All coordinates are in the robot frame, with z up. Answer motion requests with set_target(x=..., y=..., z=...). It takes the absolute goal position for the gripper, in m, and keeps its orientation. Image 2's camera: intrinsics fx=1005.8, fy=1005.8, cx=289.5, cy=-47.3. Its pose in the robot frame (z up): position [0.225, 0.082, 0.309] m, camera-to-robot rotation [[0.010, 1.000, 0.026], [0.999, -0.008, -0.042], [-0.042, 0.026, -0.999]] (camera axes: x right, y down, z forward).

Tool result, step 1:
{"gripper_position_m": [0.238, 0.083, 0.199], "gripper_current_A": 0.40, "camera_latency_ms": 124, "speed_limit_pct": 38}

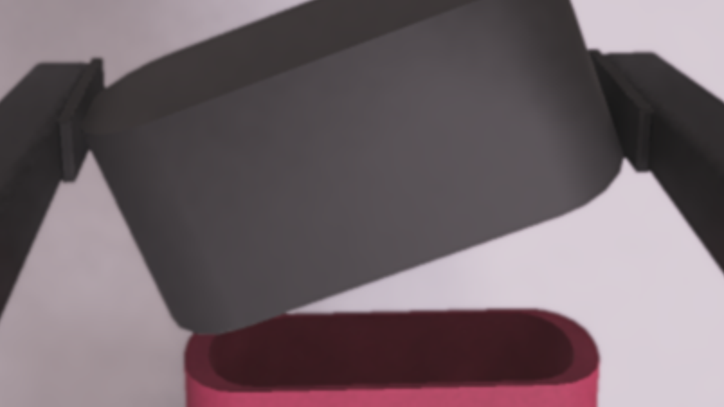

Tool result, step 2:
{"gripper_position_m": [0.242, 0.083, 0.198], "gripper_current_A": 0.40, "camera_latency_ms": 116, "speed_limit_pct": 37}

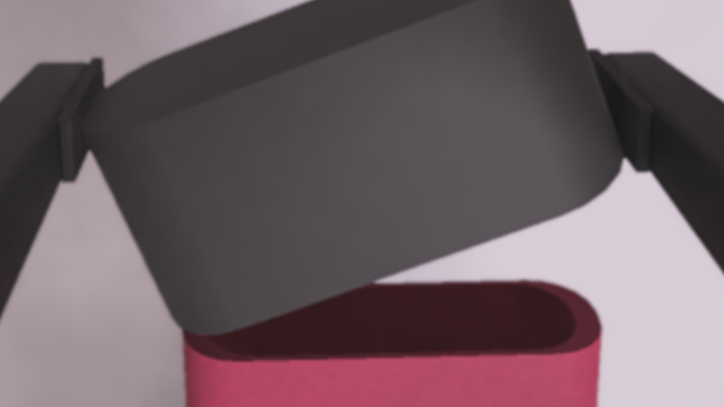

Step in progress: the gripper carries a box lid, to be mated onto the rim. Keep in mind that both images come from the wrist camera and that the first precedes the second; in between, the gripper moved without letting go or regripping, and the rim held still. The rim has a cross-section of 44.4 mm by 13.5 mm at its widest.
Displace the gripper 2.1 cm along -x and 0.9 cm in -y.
set_target(x=0.221, y=0.074, z=0.198)

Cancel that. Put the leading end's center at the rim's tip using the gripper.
set_target(x=0.253, y=0.083, z=0.196)
